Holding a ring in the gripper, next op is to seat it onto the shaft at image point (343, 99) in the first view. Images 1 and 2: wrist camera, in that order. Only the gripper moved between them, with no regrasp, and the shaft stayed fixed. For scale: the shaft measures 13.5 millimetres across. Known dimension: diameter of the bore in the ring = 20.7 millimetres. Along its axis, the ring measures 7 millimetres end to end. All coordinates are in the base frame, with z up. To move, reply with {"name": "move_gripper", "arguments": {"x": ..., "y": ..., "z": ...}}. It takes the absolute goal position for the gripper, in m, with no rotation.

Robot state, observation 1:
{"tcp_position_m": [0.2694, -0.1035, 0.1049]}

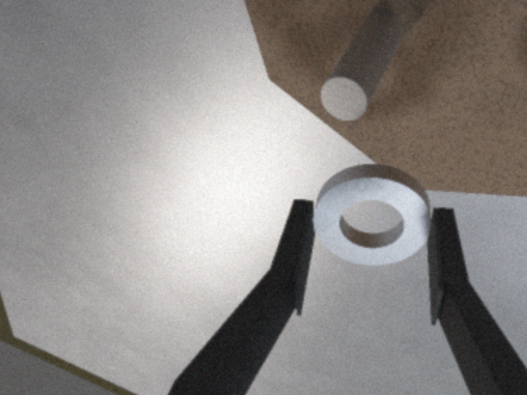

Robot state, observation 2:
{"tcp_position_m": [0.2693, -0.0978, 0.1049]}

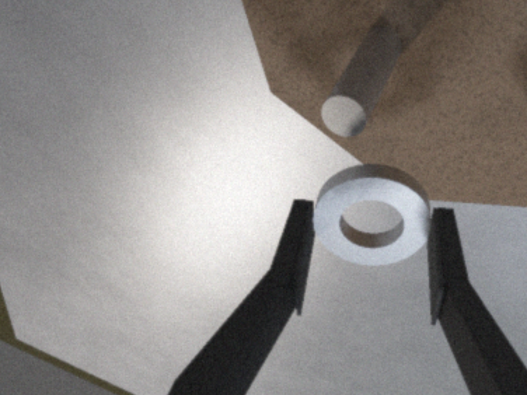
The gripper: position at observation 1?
[0.2694, -0.1035, 0.1049]
